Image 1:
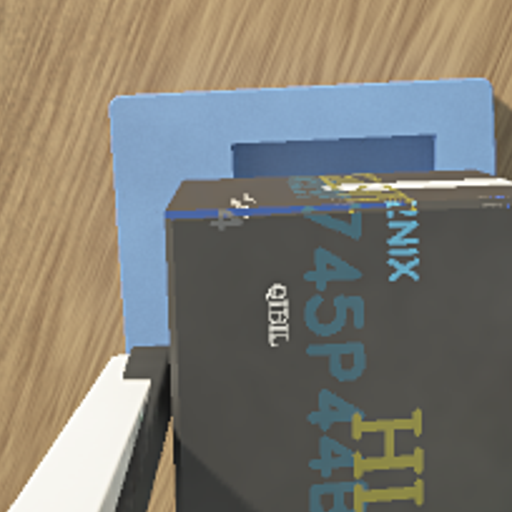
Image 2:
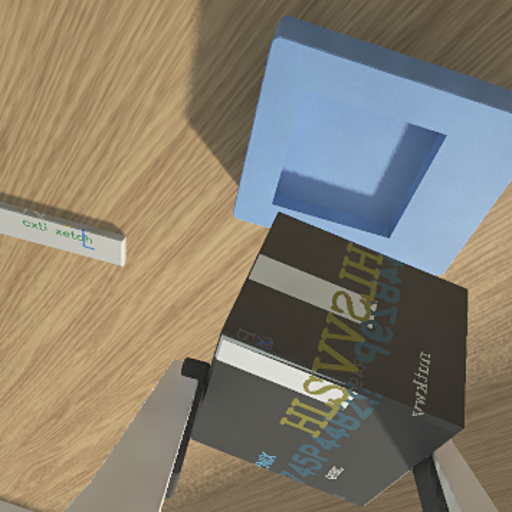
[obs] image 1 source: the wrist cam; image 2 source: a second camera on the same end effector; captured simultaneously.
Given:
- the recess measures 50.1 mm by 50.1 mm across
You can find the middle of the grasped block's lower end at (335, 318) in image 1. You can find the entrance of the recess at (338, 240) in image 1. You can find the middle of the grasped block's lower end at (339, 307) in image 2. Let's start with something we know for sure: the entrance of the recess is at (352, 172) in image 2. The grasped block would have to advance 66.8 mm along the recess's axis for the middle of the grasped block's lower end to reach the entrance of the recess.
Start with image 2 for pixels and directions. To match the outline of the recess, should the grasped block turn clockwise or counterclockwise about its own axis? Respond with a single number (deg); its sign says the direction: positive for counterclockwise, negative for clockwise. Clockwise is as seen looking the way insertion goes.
1.5

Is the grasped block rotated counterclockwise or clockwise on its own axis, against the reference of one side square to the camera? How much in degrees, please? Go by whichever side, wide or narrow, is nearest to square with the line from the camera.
Clockwise, 10.0 deg

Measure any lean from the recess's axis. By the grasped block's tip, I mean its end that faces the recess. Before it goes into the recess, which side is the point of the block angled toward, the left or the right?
It's angled toward the right.

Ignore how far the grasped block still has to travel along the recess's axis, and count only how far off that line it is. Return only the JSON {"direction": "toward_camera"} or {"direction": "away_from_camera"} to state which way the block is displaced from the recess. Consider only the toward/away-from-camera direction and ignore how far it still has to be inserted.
{"direction": "toward_camera"}

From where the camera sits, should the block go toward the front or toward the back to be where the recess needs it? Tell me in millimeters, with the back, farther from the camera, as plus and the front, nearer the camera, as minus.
+1.1 mm
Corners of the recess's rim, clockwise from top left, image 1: (231, 143), (436, 134), (444, 335), (242, 344)
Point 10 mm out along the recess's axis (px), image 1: (337, 248)
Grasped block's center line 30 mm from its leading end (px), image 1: (360, 375)
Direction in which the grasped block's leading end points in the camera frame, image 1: [-0.12, -0.06, 0.99]
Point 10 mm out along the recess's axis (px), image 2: (350, 188)
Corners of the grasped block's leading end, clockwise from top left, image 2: (282, 213), (462, 287), (383, 380), (242, 323)
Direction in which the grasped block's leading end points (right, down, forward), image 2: [0.26, -0.68, 0.69]
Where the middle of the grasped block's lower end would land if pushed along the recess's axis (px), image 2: (351, 169)
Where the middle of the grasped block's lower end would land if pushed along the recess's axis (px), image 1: (341, 244)
